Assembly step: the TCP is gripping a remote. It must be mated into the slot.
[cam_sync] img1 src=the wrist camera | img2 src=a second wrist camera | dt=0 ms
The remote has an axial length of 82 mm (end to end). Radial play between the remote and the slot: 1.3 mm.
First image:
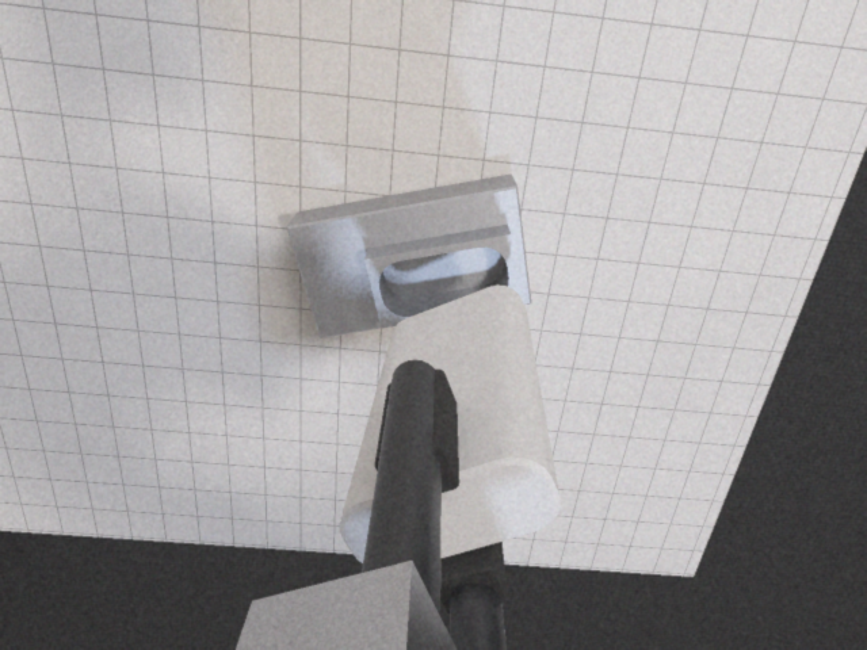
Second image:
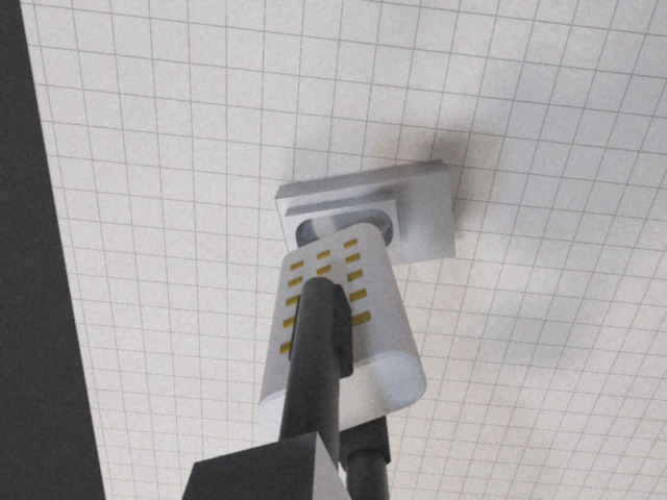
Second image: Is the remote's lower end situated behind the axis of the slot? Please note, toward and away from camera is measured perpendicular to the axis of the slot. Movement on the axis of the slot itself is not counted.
no

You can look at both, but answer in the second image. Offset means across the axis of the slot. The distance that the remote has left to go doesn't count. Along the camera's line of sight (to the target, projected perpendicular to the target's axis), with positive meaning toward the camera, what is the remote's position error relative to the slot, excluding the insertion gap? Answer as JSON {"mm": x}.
{"mm": 3}

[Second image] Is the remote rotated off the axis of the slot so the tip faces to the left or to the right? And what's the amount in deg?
3° left

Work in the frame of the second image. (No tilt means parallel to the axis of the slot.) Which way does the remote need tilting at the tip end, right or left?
Right

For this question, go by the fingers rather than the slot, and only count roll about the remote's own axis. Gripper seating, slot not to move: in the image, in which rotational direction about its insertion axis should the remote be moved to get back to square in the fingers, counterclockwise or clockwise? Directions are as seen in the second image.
Clockwise

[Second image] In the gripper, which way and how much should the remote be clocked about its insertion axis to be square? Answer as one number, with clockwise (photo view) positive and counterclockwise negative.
4°

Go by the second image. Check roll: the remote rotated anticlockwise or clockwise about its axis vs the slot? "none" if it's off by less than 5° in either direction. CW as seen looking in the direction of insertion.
anticlockwise

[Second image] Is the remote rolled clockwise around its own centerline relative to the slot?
no

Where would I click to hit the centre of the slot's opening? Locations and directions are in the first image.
[444, 283]

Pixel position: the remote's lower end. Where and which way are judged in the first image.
[458, 327]

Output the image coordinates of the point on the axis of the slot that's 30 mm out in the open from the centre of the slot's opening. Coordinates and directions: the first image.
[445, 320]

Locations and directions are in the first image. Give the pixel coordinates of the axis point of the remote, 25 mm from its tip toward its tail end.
[456, 368]

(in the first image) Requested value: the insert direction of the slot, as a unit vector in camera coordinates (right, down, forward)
[-0.01, -0.45, 0.89]

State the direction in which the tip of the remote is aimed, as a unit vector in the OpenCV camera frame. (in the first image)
[0.04, -0.45, 0.89]

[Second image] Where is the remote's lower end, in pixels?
[333, 255]

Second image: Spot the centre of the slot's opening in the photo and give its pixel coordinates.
[344, 235]

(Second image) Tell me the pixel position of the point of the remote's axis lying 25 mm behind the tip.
[334, 286]

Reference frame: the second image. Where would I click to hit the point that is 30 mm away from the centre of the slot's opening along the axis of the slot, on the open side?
[343, 264]

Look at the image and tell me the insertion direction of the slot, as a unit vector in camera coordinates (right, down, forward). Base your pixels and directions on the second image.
[0.01, -0.44, 0.90]

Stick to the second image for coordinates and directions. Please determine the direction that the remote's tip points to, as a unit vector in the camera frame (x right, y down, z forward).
[-0.04, -0.44, 0.90]

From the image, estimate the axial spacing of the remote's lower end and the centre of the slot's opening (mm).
29

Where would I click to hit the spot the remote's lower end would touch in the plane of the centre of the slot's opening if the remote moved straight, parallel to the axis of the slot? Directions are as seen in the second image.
[335, 228]

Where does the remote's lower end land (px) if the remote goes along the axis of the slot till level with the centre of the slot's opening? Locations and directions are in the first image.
[456, 291]
